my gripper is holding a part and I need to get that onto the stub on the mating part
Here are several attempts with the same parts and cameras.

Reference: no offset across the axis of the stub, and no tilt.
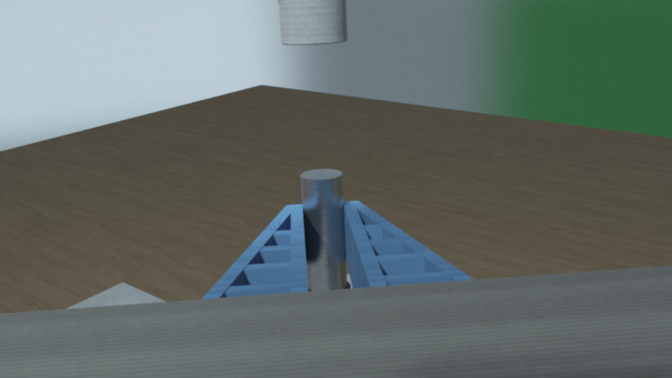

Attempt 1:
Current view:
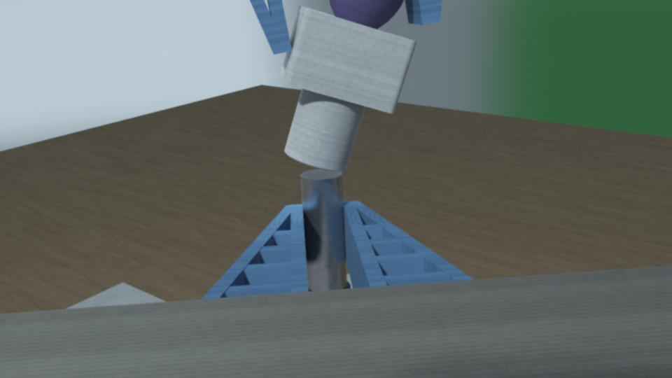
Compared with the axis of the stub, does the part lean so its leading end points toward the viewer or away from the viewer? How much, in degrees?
0 degrees

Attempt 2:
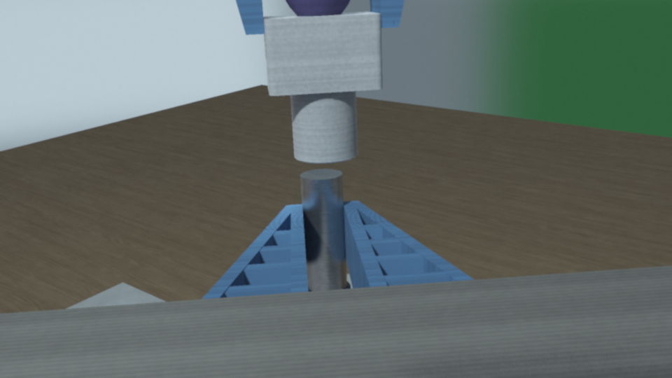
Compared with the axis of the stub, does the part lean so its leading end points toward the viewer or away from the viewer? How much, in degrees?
0 degrees

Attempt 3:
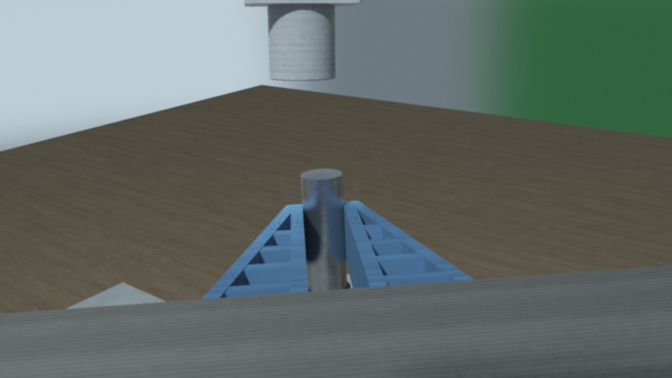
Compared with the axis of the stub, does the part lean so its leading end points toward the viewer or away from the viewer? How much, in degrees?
toward, 3 degrees

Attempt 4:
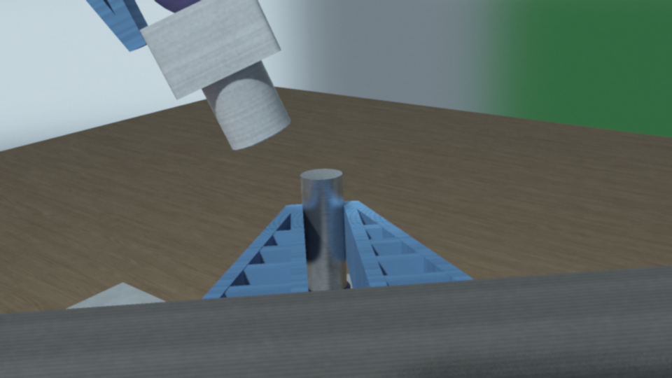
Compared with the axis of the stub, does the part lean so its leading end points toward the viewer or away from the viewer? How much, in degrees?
0 degrees

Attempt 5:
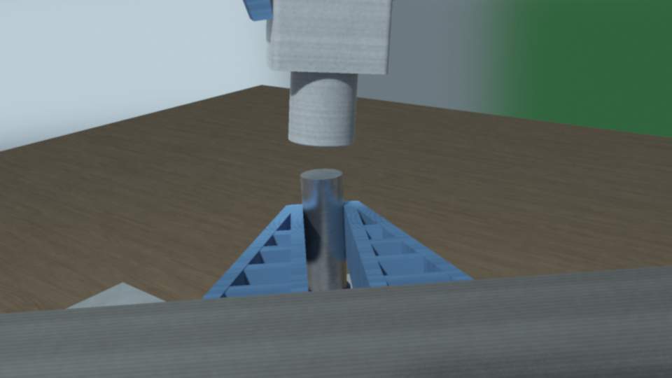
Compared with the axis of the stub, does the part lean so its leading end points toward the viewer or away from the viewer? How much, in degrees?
toward, 2 degrees

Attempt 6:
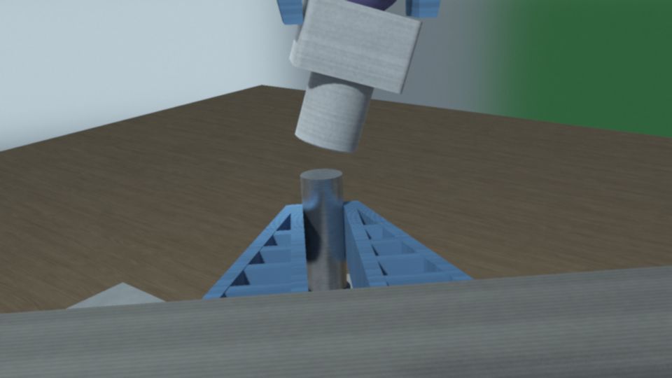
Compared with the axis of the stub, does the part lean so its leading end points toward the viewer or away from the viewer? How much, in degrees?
toward, 1 degree

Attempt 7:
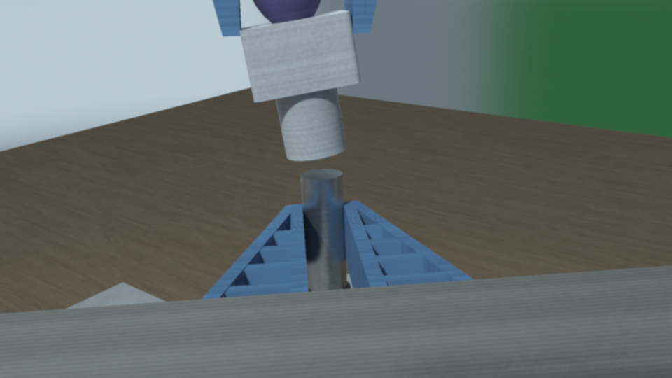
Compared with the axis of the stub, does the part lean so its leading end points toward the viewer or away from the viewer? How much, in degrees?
0 degrees
